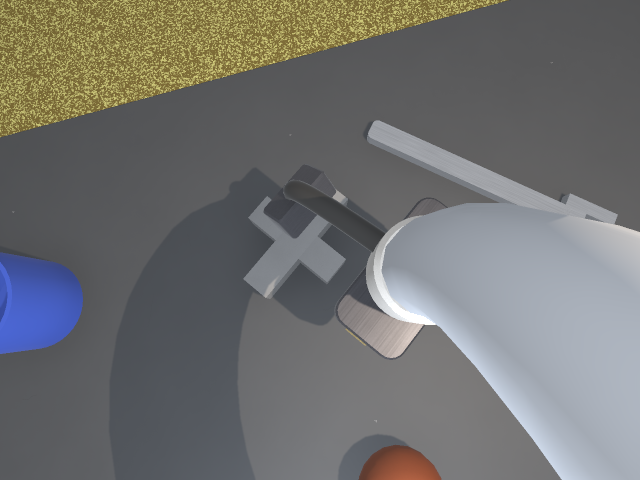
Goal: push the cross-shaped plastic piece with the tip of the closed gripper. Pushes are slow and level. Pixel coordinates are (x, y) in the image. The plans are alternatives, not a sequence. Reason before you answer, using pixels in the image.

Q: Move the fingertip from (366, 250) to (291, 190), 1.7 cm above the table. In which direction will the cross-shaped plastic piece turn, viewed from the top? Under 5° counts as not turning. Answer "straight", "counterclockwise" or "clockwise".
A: Center of mass: (297, 241)
Looking along the push, its line passes 3.5 cm right of the center of mass.
Pushing on the right turns it counterclockwise.
Answer: counterclockwise

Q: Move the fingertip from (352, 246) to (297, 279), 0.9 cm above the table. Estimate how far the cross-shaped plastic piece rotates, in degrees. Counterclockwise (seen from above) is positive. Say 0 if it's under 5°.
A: Center of mass: (297, 241)
Looking along the push, its line passes 3.1 cm left of the center of mass.
Pushing on the left turns it clockwise.
Answer: -47
